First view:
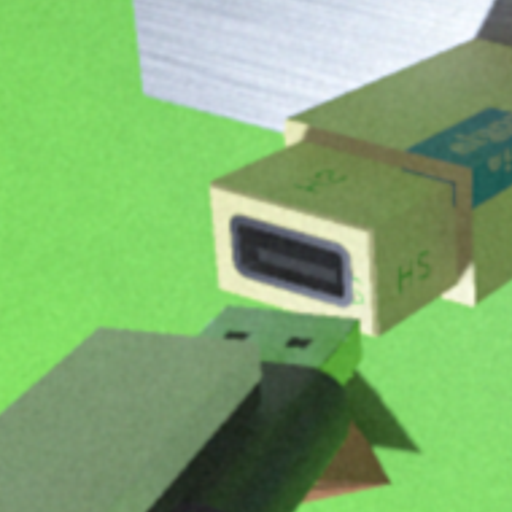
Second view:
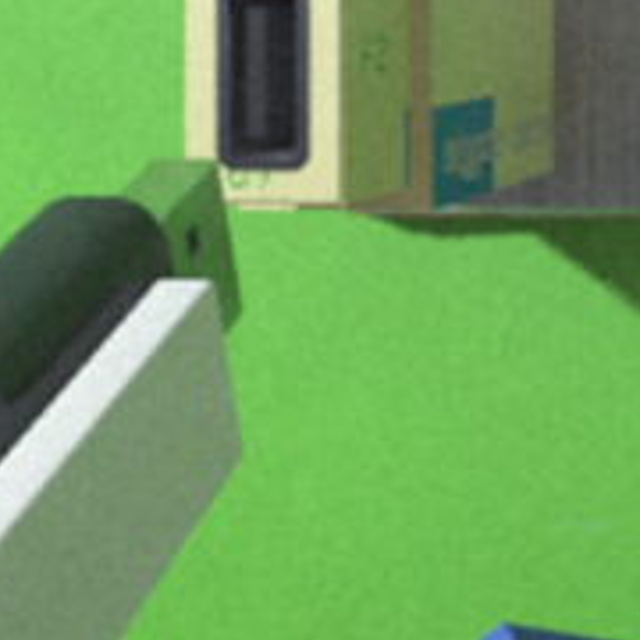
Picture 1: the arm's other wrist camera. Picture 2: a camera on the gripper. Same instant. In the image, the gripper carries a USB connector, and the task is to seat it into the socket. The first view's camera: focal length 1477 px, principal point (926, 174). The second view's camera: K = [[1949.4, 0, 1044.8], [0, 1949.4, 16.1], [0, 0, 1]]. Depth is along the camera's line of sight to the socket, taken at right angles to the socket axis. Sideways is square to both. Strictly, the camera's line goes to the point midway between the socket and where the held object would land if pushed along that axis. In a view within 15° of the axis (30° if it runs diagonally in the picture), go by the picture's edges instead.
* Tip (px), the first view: (295, 332)
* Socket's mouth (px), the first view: (291, 260)
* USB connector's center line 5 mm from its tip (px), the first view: (272, 359)
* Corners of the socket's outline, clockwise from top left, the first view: (237, 222), (342, 253), (345, 299), (241, 268)
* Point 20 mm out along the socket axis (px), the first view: (125, 351)
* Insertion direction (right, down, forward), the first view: [0.34, -0.34, 0.88]
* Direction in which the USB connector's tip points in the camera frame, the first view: [0.00, -0.36, 0.93]
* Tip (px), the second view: (199, 236)
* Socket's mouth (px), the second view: (263, 73)
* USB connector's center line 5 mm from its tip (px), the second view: (169, 271)
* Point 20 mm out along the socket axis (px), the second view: (124, 90)
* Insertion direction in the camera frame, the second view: [0.04, -0.02, 1.00]
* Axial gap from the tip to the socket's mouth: 0.0114 m
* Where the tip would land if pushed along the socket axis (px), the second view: (272, 215)
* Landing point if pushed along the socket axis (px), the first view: (379, 281)

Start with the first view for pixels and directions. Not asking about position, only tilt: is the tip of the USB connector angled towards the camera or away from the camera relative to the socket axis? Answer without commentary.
Away

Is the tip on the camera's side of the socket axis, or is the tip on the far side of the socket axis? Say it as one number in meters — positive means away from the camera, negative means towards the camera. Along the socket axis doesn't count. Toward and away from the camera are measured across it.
-0.0087

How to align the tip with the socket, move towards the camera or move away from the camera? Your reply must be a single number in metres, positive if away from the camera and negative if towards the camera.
+0.0087

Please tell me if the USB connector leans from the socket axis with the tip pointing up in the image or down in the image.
Up
